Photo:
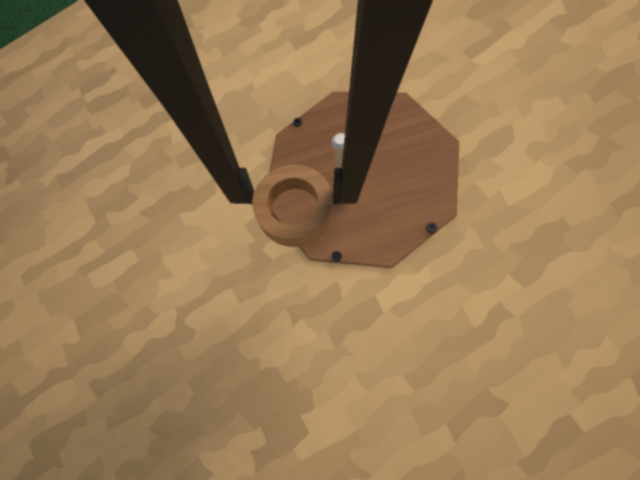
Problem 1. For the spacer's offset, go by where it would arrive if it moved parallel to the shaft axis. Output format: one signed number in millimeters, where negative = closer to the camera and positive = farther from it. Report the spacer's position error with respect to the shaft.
-32.0
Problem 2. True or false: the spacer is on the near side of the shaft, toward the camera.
True
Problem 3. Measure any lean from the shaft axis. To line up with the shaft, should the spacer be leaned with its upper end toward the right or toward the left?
Its upper end should be leaned toward the left.
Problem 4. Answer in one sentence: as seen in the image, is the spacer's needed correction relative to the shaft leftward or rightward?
Its needed correction is rightward.
